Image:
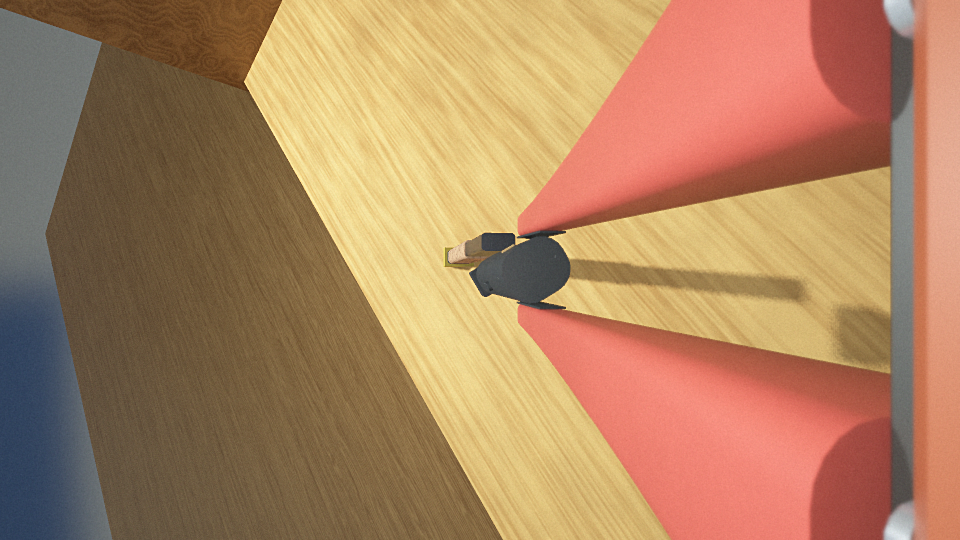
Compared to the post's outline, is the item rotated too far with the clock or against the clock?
against
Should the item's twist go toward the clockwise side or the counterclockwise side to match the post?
clockwise
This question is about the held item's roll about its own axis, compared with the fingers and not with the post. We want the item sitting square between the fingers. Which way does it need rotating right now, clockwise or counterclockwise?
It needs rotating clockwise, by 30.6°.
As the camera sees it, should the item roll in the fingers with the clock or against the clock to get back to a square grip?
with the clock
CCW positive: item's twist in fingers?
+30.6°
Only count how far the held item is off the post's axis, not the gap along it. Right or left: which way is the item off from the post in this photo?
It's off to the left.
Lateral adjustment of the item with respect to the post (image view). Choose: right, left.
Right
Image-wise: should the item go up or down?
Up
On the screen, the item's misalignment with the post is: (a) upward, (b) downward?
(b) downward
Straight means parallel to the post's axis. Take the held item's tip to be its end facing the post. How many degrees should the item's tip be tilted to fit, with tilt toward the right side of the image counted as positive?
-2.6°
